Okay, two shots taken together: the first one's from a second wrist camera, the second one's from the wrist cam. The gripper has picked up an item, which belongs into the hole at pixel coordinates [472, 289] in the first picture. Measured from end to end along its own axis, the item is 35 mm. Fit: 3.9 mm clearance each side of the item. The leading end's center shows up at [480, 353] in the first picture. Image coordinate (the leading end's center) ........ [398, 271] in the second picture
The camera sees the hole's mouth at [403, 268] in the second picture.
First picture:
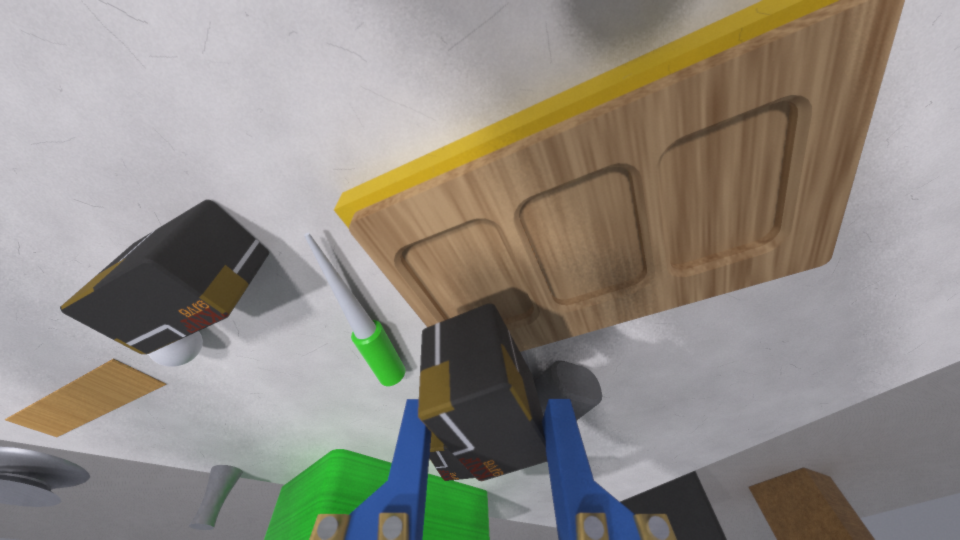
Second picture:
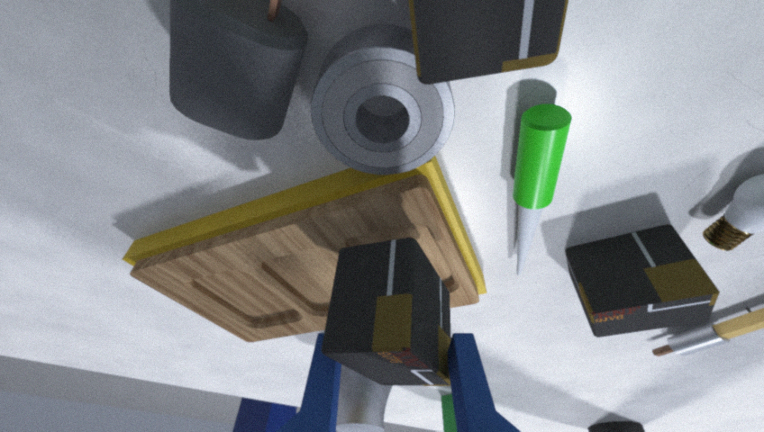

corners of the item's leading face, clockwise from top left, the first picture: [422, 329], [491, 302], [530, 375], [471, 395]
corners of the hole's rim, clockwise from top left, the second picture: [339, 244], [422, 222], [458, 289], [389, 302]
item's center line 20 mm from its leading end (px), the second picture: [395, 324]
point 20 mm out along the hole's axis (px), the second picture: [404, 310]
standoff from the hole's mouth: 14.6 mm
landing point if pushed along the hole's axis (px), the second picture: [398, 241]
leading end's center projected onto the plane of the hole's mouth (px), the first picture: [479, 324]

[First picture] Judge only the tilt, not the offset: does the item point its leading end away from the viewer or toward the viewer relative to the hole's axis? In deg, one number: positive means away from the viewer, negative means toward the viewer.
6

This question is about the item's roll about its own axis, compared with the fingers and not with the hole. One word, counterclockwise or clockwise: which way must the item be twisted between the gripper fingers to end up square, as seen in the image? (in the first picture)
clockwise

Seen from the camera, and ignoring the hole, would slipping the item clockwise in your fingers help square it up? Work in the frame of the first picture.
Yes

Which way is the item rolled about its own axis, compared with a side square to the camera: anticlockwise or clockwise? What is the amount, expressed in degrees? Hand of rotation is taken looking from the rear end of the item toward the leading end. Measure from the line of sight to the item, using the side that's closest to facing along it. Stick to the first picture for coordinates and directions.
18 degrees anticlockwise

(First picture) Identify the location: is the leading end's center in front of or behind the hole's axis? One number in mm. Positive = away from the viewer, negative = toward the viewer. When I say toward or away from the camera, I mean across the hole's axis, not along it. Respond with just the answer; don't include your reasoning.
19.8

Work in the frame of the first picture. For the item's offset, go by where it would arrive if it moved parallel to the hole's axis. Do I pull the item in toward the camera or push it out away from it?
Pull it in toward the camera, 19.8 mm.

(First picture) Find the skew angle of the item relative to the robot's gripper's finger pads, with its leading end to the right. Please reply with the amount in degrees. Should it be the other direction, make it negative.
-5

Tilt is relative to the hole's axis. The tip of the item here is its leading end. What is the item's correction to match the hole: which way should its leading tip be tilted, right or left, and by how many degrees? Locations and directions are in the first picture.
Right, 3 degrees

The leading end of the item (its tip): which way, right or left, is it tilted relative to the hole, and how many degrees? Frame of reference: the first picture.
Left, 3°

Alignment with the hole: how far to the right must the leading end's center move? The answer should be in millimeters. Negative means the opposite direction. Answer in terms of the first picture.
-2.1
